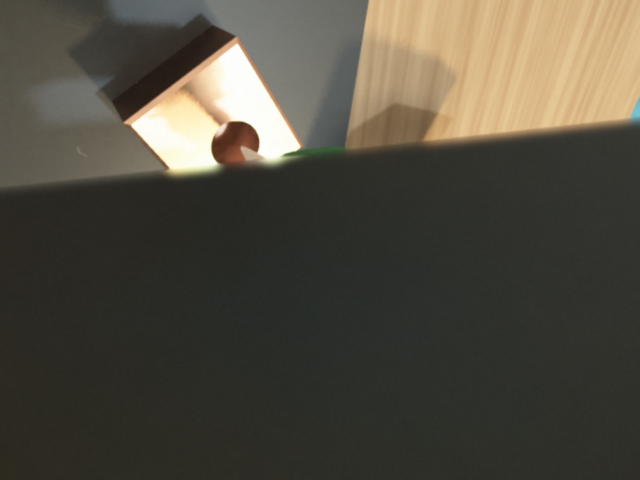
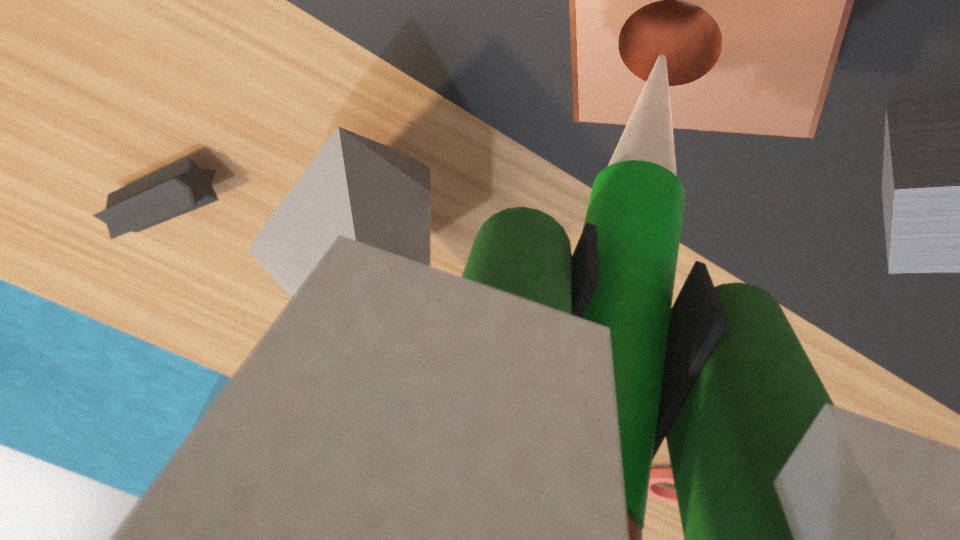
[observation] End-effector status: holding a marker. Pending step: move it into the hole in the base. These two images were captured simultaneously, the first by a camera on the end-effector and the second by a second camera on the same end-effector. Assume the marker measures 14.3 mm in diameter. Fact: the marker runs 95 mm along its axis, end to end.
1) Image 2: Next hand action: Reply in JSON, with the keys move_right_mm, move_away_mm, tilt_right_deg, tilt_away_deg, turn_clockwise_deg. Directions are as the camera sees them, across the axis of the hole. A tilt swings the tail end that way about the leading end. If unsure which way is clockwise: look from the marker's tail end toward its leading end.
{"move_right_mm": 0.9, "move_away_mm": -1.3, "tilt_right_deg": 0, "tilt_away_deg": 0, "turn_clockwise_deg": 0}

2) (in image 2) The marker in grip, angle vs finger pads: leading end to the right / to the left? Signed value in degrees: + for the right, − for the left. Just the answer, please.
0.0
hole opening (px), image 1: (236, 145)
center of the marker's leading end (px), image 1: (242, 148)
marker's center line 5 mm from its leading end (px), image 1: (247, 153)
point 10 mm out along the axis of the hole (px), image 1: (246, 156)
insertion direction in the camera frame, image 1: [-0.48, -0.49, 0.72]
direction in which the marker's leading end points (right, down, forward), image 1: [-0.48, -0.49, 0.72]
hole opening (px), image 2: (669, 45)
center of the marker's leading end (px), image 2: (662, 57)
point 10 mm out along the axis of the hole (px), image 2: (663, 79)
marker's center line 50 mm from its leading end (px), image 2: (624, 272)
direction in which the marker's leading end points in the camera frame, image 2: [0.25, -0.78, 0.57]
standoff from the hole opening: 2.2 mm
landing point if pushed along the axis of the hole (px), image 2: (663, 50)
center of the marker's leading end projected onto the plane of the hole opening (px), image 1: (240, 145)
